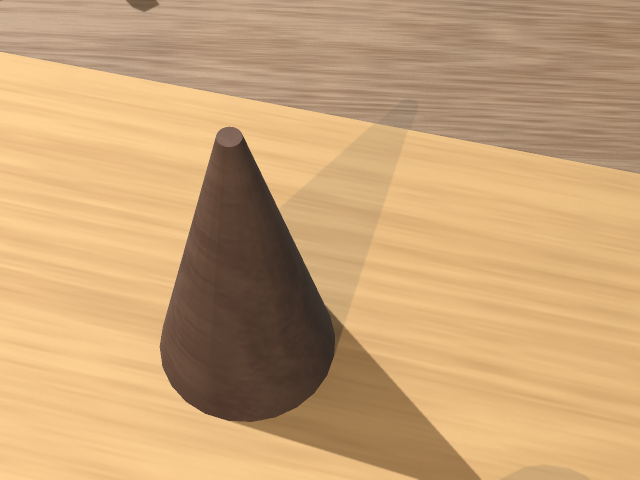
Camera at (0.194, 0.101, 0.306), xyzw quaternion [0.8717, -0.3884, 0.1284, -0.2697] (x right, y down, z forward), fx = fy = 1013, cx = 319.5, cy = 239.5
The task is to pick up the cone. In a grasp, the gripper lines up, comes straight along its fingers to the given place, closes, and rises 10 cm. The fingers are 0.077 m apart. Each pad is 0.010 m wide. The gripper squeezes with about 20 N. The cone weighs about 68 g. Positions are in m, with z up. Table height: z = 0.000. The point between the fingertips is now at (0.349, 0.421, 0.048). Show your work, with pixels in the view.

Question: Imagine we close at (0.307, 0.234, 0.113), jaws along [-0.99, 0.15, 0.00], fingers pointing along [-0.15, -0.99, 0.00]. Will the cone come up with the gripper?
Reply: Open fingertips: (83, 188) and (330, 44)
Their height above the table: 0.113 m
Way in: clear.
Between the pads: nothing. They close 0.007 m to the side of it.
Answer: No
